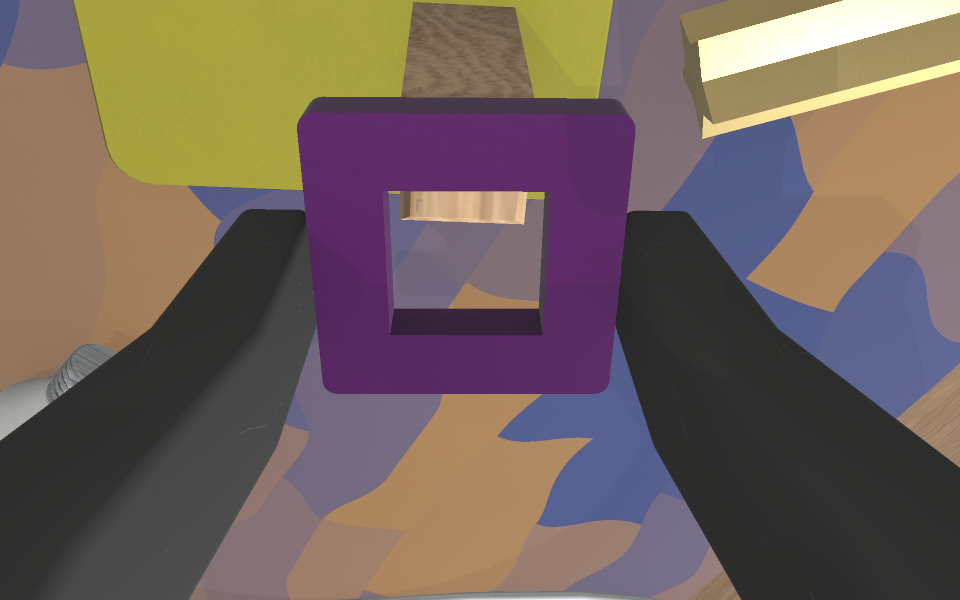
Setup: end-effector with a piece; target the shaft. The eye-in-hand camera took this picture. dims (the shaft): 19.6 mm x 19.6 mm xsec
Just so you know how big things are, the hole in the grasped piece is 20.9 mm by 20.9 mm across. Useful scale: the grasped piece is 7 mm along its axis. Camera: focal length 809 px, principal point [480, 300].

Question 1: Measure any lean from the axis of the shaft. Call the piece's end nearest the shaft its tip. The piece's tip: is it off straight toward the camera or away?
Away, by 7°.
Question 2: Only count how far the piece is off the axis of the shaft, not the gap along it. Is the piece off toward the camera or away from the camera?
away from the camera
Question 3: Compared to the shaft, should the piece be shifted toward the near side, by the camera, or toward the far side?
Toward the near side, 4 mm.
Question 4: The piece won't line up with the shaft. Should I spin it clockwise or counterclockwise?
Spin it 3° clockwise.
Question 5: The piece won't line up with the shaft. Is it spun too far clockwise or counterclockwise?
It's spun 3° too far counterclockwise.
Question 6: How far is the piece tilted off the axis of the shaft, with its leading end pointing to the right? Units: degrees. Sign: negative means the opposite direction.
+1
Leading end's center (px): [466, 242]
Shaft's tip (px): [465, 170]
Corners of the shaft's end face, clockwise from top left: [411, 117], [525, 122], [515, 220], [410, 216]
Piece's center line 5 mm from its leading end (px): [466, 258]
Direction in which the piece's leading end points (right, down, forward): [-0.01, -0.48, 0.88]
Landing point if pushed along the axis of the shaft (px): [465, 194]
